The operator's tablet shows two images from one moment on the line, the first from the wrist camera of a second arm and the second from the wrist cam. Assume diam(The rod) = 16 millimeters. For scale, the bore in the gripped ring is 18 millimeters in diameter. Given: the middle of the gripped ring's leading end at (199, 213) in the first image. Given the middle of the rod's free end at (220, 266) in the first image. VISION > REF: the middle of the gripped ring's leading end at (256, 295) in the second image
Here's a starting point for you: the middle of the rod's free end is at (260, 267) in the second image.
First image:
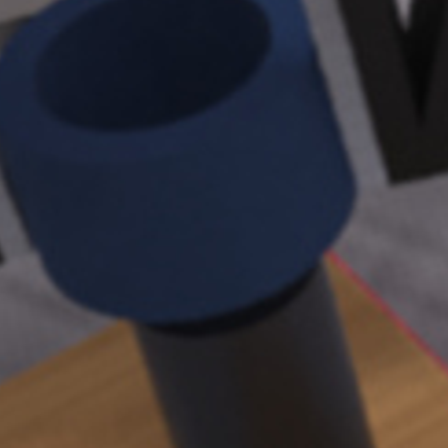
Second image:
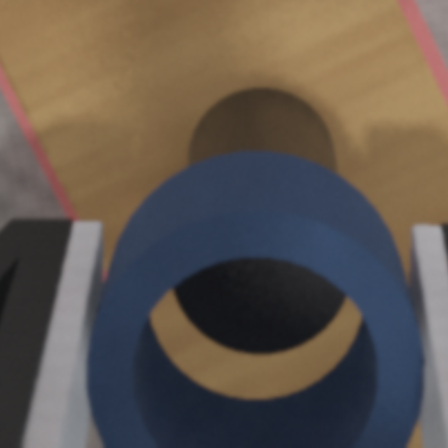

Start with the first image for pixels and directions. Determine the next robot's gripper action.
It's lined up and straight, so slide it straight on.

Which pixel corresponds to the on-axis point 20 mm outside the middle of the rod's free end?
(160, 63)

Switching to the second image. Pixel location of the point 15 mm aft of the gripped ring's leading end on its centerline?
(255, 373)

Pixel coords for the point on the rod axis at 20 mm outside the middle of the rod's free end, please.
(260, 366)

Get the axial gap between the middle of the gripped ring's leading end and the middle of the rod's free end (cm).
0.6 cm

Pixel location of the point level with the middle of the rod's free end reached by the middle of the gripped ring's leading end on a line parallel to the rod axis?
(256, 270)

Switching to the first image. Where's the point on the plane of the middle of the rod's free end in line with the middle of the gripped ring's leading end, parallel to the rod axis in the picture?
(216, 269)
